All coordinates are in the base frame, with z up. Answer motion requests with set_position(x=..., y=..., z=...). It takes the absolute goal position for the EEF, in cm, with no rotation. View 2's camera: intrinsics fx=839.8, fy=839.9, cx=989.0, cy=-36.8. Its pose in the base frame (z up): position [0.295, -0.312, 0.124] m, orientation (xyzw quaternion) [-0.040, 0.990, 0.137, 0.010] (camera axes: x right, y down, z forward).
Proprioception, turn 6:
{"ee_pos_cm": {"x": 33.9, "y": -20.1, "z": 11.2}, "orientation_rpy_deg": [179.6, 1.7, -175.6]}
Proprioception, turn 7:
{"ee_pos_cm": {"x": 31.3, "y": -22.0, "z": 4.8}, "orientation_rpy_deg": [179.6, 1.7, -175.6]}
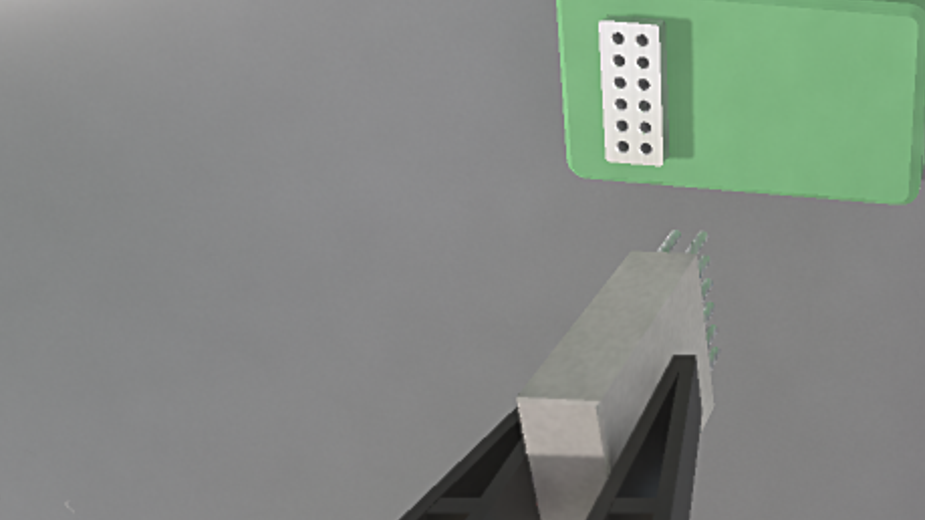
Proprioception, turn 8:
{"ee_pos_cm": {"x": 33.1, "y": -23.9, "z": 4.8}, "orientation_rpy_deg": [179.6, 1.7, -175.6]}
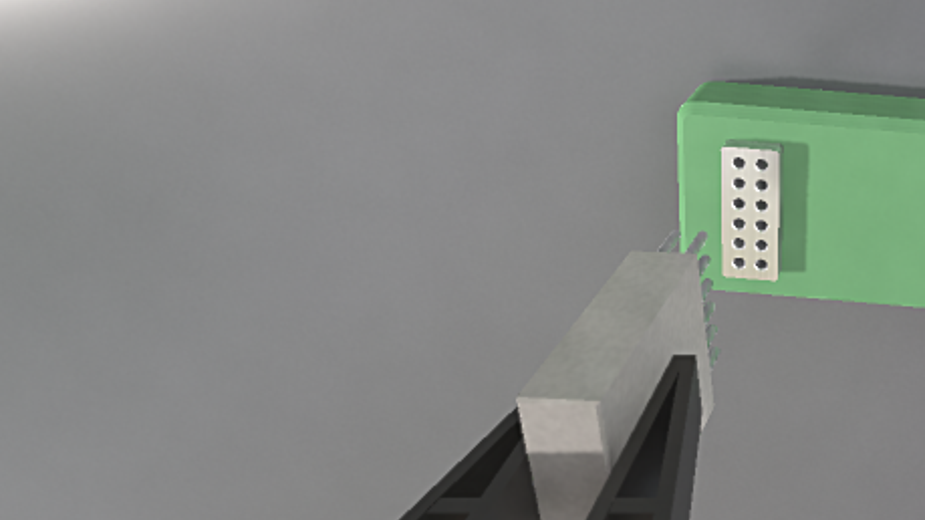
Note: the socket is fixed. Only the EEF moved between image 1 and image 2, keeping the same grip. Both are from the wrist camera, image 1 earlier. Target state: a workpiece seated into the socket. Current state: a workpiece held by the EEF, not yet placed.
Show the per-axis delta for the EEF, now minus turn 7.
{"x": 1.8, "y": -1.9, "z": 0.0}
